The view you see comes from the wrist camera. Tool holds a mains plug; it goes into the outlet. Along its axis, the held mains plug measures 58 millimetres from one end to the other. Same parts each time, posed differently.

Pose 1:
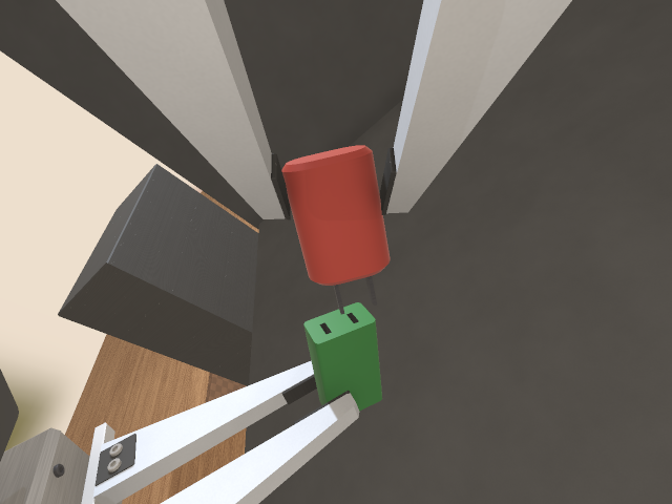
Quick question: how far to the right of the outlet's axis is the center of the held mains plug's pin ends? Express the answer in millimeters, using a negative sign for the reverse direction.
8
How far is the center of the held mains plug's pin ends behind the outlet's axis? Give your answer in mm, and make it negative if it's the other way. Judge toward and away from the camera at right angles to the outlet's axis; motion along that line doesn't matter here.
-9
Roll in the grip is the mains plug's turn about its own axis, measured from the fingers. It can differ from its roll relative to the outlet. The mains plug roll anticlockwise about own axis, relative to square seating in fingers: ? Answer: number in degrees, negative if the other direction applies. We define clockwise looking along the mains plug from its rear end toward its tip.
8
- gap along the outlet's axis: 14 mm

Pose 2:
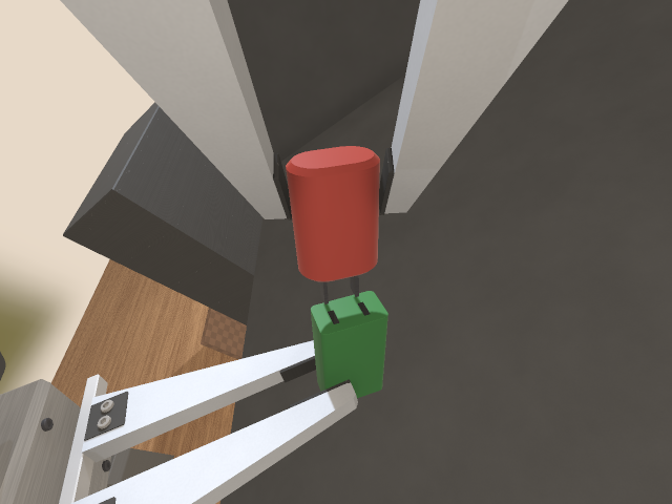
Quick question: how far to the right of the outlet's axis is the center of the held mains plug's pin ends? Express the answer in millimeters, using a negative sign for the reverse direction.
-3
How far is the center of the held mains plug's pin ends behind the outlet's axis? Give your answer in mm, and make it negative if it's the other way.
7
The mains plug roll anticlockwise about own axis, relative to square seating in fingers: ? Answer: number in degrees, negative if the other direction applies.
15
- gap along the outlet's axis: 2 mm

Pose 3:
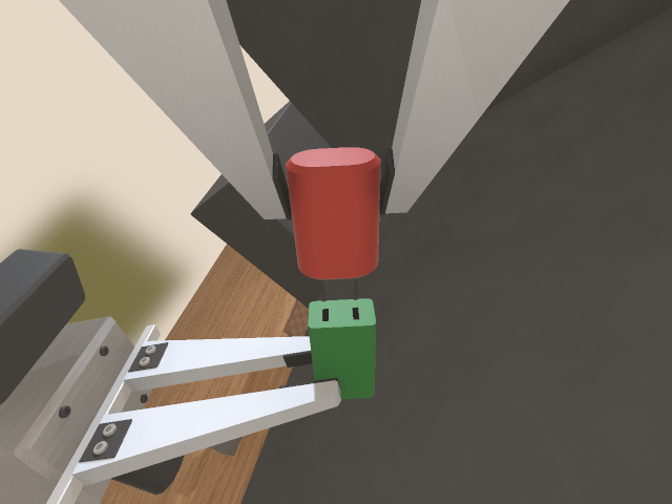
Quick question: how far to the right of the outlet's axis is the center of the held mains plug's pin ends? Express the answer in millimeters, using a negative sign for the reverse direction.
0
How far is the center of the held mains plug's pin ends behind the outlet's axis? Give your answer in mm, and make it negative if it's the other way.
0
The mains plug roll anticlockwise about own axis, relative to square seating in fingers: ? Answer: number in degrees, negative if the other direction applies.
0
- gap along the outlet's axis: 10 mm

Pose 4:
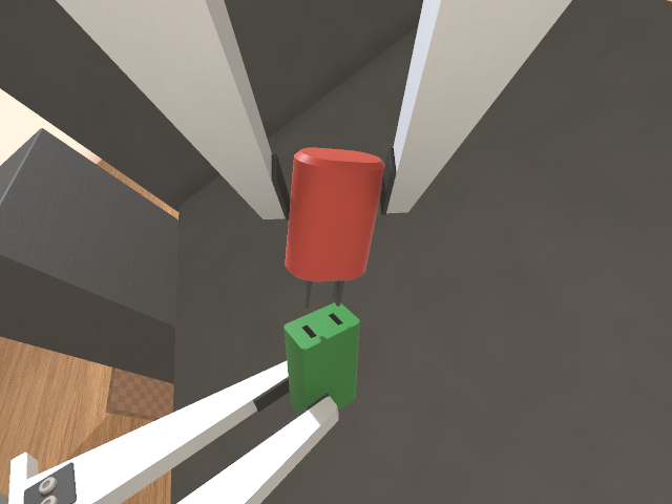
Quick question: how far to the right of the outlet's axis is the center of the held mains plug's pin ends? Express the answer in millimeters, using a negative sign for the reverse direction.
-1
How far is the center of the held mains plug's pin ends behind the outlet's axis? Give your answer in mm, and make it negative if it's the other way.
2
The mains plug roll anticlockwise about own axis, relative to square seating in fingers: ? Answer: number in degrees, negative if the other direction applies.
16
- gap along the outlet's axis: 10 mm

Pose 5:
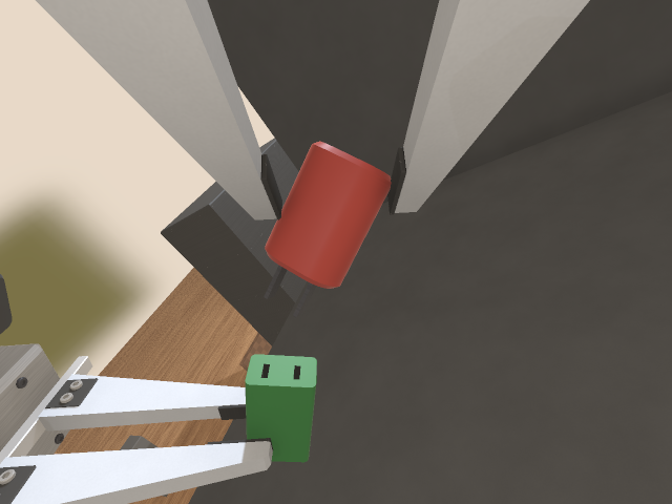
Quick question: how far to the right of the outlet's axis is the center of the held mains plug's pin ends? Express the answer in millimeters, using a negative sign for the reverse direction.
0
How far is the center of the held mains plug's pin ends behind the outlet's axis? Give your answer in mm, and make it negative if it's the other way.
0
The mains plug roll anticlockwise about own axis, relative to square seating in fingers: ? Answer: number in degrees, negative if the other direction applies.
-19
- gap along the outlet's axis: 33 mm

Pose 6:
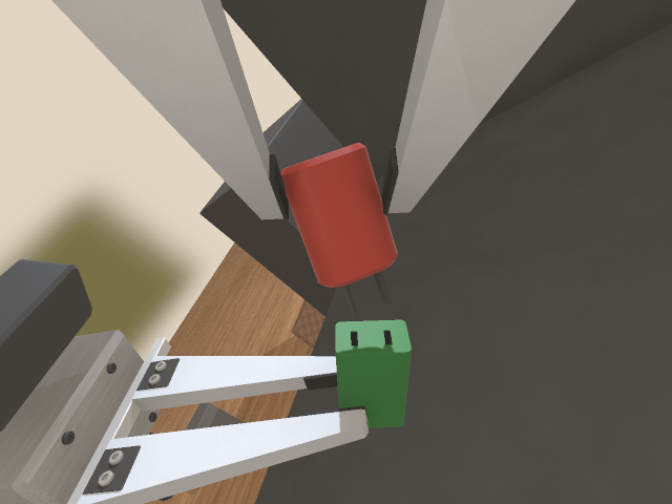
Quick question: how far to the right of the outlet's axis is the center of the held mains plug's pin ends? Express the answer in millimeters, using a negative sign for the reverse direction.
0
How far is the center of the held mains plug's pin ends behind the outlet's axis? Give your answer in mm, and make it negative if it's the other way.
5
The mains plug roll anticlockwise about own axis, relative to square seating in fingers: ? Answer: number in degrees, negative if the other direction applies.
14
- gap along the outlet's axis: 11 mm

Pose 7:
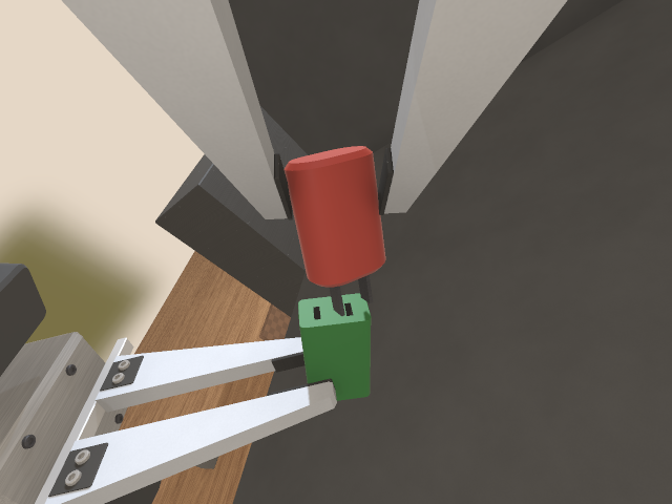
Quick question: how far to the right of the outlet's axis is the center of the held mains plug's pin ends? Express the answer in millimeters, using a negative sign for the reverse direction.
8
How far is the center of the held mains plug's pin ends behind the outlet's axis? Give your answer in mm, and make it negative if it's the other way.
-3
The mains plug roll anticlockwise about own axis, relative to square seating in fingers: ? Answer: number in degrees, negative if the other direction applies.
29
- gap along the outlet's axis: 4 mm

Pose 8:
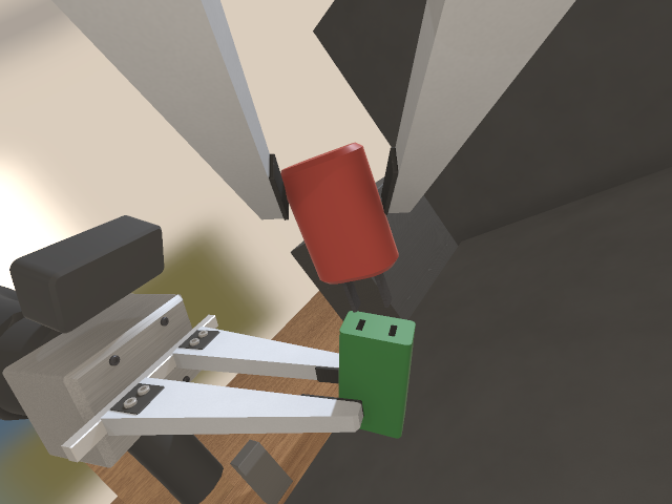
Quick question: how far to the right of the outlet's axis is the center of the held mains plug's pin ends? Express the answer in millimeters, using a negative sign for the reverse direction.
-2
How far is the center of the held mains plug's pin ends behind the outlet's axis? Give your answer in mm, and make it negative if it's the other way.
-2
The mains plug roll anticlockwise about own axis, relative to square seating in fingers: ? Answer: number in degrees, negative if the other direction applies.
-20
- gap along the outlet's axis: 11 mm
